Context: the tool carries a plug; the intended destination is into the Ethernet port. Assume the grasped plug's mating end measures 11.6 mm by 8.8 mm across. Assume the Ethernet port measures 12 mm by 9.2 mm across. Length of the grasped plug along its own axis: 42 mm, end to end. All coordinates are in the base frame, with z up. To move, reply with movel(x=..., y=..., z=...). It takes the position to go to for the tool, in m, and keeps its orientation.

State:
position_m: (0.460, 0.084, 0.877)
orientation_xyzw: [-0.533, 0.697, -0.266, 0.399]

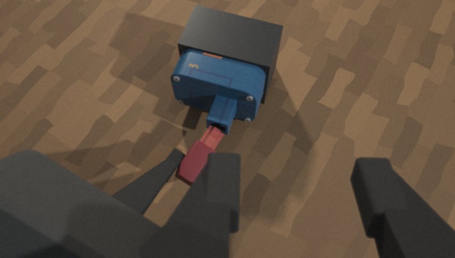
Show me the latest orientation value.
[-0.533, 0.697, -0.266, 0.399]
